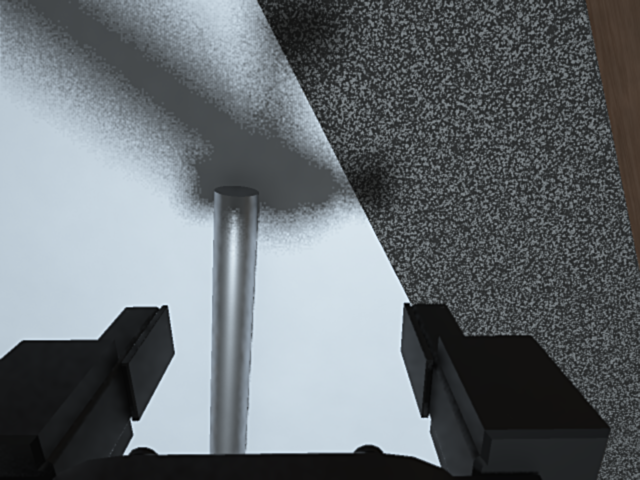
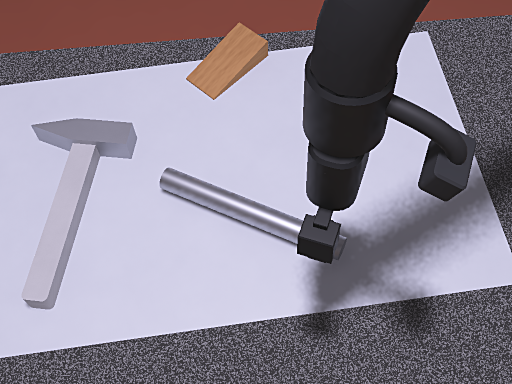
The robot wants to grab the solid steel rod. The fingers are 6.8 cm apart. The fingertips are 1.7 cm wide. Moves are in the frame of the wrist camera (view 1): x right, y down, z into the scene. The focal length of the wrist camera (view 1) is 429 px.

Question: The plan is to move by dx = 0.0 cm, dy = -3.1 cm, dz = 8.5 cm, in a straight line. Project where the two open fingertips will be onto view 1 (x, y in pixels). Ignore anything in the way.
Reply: [230, 231] and [368, 229]

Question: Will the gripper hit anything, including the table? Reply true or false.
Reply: false
